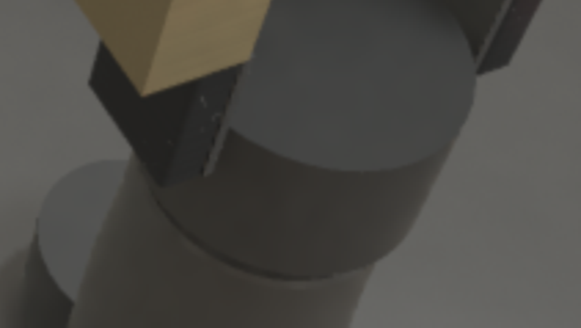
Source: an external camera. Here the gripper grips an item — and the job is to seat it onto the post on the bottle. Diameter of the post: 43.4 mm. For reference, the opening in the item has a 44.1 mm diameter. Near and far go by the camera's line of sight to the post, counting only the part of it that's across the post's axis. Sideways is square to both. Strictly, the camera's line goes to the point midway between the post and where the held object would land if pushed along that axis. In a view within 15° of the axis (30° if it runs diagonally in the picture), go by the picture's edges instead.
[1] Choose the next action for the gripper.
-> It's lined up and straight, so slide it straight on.
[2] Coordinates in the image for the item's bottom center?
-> [273, 148]
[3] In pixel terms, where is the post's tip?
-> [264, 171]
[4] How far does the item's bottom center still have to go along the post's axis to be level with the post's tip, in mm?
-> 6.7 mm
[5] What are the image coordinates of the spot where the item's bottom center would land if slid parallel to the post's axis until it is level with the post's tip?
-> [264, 171]
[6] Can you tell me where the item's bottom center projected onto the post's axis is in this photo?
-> [273, 148]
